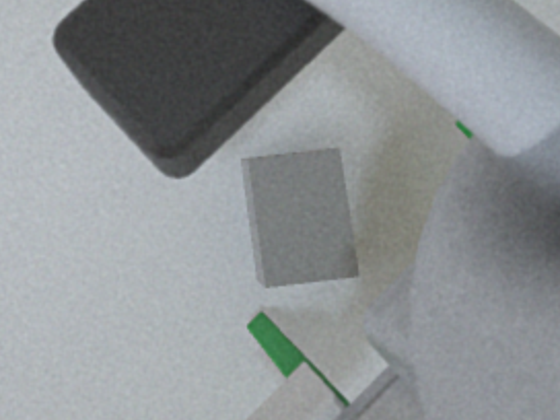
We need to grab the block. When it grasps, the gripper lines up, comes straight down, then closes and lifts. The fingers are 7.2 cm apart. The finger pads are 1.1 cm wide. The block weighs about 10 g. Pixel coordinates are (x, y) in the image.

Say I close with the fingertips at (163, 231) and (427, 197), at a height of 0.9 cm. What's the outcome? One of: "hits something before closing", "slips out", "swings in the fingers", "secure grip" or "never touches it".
secure grip
